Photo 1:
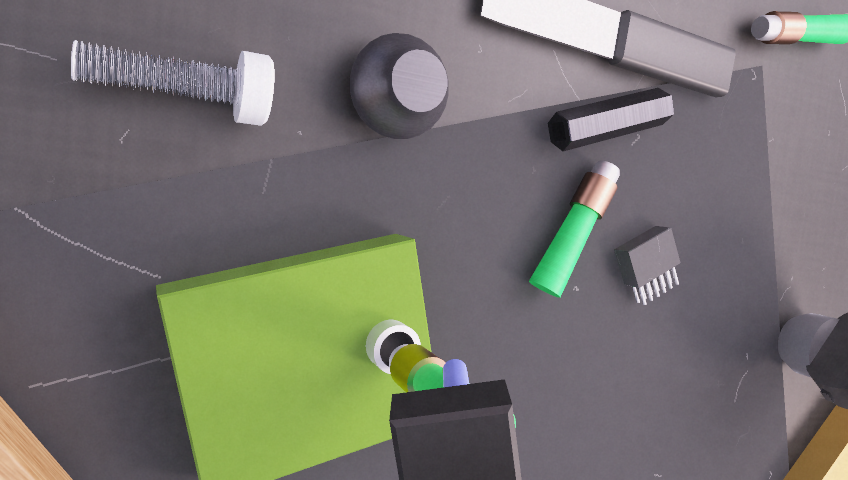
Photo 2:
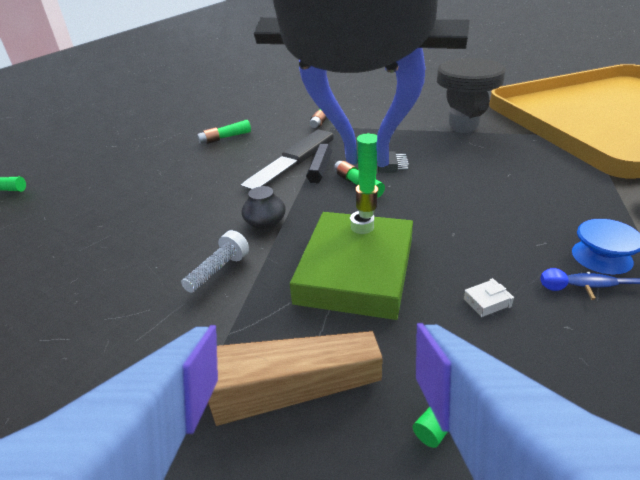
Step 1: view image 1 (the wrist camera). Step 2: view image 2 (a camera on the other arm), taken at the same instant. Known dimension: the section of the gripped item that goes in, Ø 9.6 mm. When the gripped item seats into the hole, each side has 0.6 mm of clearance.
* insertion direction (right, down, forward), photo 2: [0.06, 0.80, 0.60]
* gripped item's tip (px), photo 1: (402, 359)
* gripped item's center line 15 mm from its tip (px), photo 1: (424, 376)
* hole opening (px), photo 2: (362, 217)
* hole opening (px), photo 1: (397, 349)
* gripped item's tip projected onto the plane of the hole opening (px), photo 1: (400, 357)
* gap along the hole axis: 2.1 mm
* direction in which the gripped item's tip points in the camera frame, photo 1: [-0.41, -0.13, 0.90]
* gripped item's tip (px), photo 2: (366, 214)
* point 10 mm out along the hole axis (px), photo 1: (410, 359)

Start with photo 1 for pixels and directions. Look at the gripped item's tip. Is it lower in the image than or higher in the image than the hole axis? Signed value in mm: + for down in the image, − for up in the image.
2.3

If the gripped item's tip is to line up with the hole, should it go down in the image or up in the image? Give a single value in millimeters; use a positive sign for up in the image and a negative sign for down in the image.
2.3
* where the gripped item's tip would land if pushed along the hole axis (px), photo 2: (366, 217)

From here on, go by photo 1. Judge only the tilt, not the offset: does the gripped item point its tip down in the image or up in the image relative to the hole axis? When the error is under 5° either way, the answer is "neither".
neither
